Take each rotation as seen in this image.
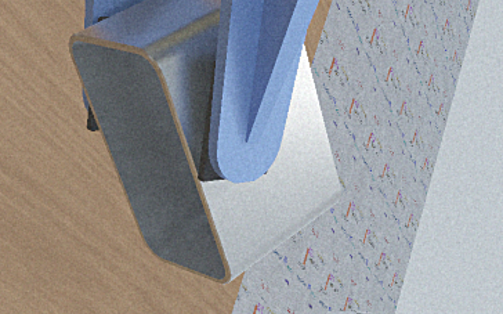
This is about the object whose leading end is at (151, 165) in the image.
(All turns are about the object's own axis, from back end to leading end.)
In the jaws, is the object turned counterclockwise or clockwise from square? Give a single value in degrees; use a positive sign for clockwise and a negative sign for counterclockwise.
-7.6
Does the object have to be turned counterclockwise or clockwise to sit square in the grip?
Clockwise
